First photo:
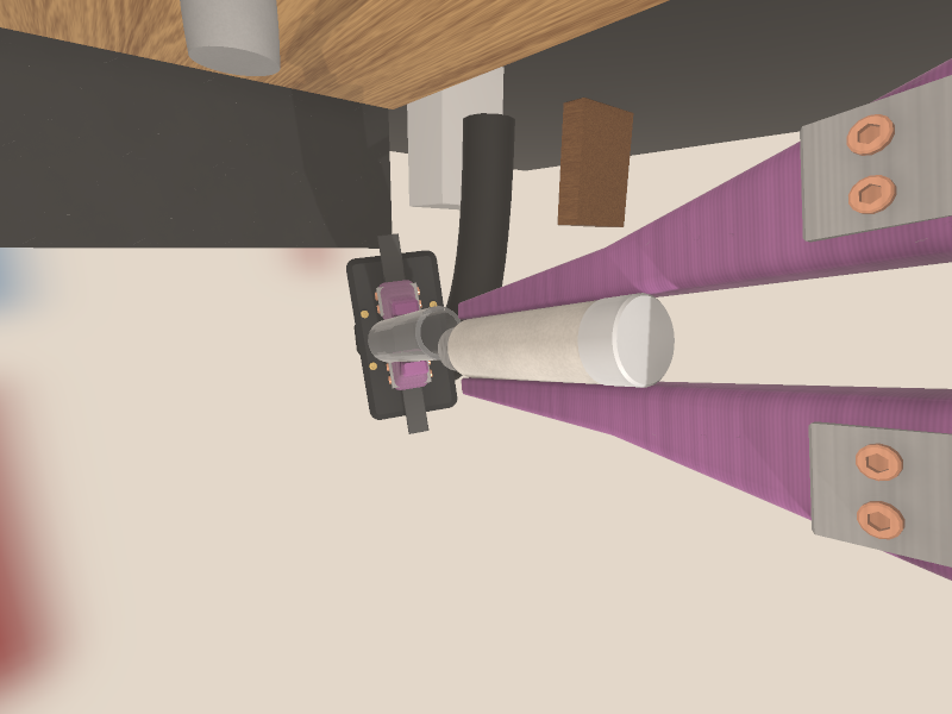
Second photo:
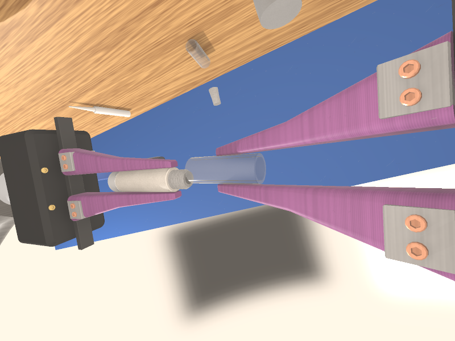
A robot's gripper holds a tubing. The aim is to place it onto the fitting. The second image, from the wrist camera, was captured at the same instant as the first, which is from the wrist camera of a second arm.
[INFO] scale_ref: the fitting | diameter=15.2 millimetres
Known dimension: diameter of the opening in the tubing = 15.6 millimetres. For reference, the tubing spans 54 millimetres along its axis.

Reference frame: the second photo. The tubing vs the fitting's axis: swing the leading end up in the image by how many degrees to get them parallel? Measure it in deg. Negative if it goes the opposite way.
-1
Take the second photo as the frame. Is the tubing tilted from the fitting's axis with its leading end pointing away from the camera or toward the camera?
away
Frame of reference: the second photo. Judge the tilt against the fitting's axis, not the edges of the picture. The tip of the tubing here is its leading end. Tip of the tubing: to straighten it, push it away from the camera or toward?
Toward
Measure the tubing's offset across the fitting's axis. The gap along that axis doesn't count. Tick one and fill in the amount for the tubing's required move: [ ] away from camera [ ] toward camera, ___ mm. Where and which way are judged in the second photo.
Toward camera, 2 mm
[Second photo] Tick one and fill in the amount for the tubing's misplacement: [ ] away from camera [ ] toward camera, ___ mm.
Away from camera, 2 mm
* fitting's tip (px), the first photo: (452, 349)
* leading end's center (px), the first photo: (440, 332)
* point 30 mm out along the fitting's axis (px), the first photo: (416, 350)
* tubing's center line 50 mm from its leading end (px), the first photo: (391, 340)
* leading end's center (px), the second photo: (193, 170)
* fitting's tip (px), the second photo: (188, 179)
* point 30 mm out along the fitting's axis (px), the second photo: (223, 178)
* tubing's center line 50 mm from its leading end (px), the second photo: (255, 168)
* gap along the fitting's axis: 3 mm
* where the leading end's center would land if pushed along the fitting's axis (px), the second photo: (190, 170)
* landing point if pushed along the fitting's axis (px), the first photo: (444, 332)
